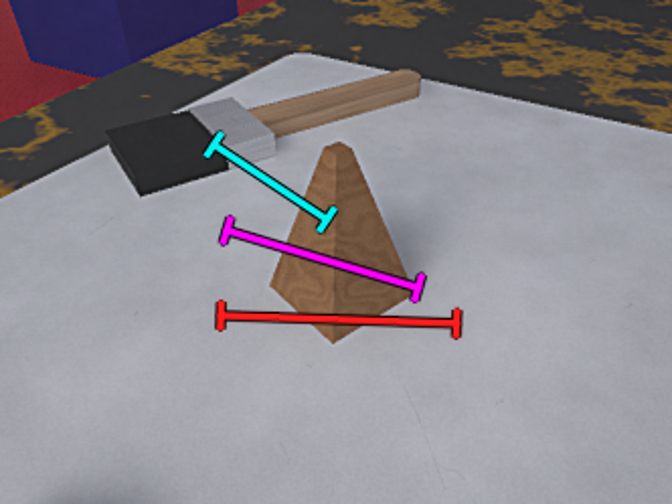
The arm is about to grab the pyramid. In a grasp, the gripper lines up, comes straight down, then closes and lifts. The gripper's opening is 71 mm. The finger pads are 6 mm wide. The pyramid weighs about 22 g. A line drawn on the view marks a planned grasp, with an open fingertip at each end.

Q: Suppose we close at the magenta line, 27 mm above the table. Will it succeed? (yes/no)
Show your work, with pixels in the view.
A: Open fingertips: (226, 230) and (418, 287)
Way in: clear.
The fingers overlap it by 8 mm from their tips.
They meet a corner or a slope.
That's too steep for friction to hold.
Answer: no
